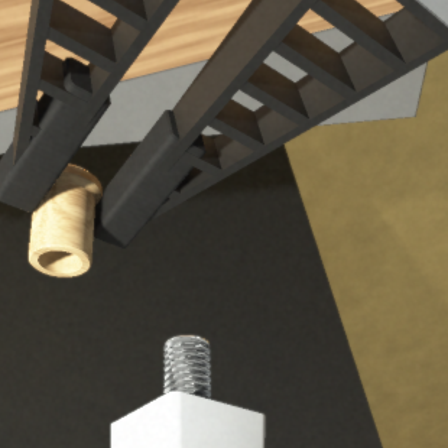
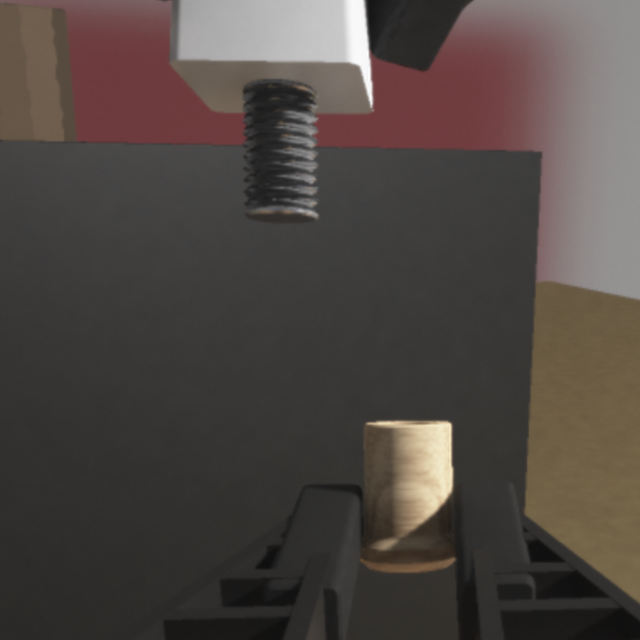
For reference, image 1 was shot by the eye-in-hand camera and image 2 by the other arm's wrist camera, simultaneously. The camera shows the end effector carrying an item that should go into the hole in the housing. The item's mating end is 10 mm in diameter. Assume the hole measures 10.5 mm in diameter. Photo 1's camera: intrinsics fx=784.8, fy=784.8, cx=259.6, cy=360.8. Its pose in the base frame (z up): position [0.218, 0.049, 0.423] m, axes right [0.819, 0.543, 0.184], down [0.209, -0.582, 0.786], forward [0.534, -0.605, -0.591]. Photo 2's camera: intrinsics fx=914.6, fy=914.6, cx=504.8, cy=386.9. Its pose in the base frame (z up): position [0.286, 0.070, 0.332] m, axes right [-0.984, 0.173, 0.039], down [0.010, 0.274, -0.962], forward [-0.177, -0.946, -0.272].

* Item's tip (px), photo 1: (187, 344)
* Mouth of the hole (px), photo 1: (60, 262)
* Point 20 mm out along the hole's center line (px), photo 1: (54, 336)
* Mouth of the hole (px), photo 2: (407, 423)
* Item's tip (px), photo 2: (281, 218)
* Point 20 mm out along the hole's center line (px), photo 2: (406, 305)
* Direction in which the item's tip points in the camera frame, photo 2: [0.01, 1.00, 0.03]
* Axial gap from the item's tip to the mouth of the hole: 29 mm
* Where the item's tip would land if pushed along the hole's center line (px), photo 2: (284, 435)
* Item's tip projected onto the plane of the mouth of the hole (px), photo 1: (187, 227)
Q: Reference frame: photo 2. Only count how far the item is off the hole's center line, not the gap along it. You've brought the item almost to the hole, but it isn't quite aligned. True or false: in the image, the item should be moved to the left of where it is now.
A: False
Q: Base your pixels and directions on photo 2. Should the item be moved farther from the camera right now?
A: Yes
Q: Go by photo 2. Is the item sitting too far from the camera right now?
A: No
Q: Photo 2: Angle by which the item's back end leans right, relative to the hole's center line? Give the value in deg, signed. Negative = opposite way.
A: 0
